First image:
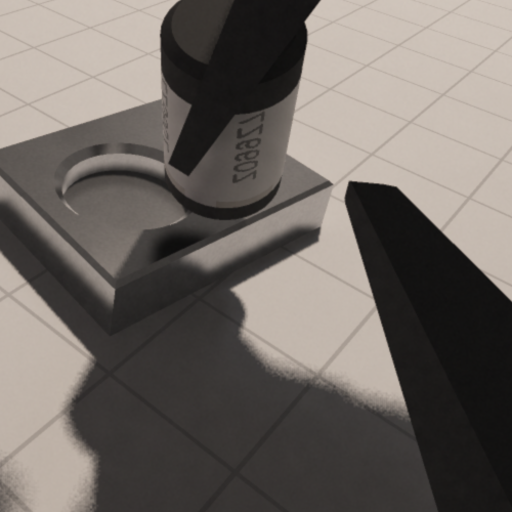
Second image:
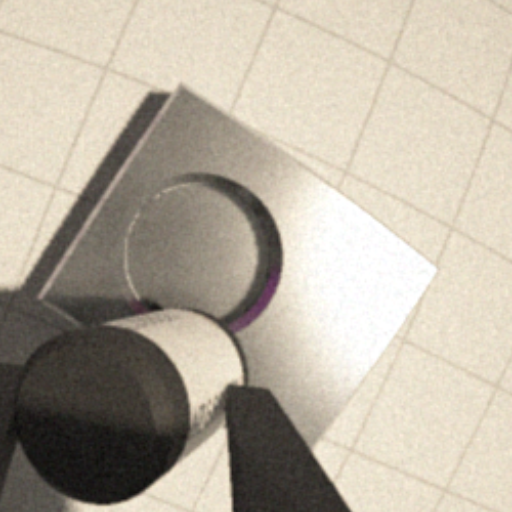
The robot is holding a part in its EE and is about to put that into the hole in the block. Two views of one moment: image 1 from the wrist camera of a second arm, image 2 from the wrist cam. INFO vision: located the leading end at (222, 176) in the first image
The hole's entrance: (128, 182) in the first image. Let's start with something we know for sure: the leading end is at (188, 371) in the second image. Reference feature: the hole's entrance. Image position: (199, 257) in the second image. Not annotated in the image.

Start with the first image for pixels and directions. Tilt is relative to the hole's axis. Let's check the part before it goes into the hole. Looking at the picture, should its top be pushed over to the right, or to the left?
Right
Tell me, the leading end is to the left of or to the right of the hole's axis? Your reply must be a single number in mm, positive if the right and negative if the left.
21.1
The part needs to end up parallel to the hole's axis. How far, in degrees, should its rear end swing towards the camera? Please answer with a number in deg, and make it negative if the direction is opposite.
-21
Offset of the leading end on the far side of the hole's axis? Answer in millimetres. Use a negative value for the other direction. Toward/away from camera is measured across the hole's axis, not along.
-6.5
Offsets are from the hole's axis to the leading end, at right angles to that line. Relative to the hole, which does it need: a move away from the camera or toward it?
away
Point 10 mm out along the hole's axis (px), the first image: (131, 147)
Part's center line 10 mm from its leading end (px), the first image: (224, 148)
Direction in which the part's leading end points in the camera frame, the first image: [0.07, 0.60, 0.80]
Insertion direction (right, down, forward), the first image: [-0.09, 0.84, 0.54]
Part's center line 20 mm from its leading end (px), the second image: (150, 390)
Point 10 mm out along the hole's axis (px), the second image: (202, 259)
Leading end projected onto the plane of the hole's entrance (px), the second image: (186, 361)
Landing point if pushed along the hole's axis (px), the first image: (214, 212)
